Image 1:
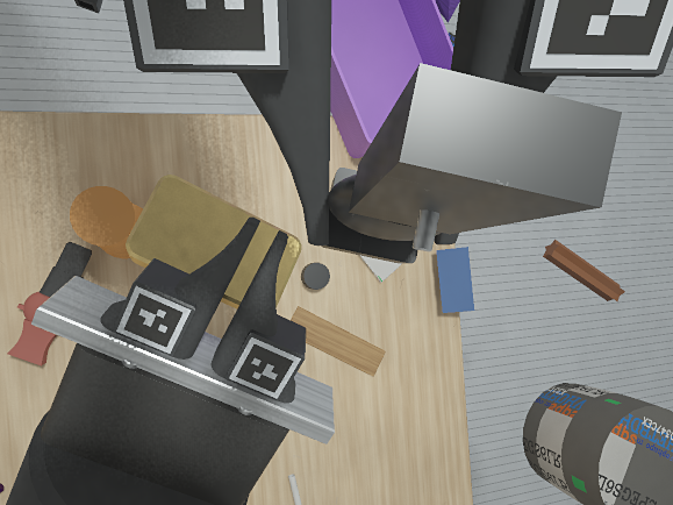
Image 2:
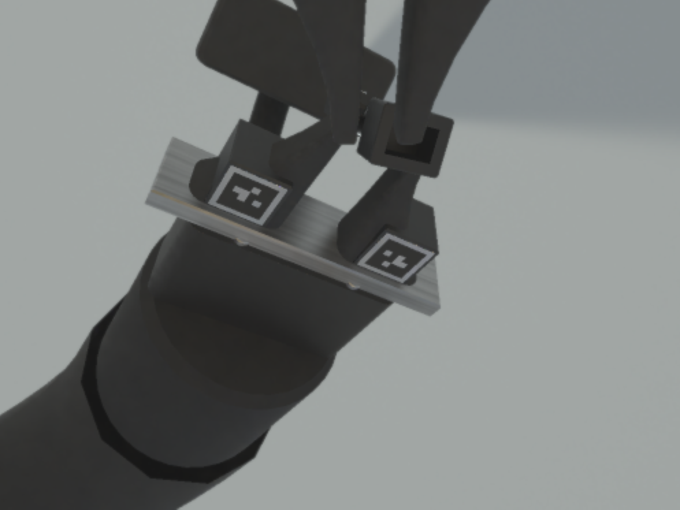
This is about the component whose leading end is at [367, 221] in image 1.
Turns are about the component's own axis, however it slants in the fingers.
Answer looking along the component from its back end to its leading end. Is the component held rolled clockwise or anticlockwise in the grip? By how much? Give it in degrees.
Clockwise, 12 degrees
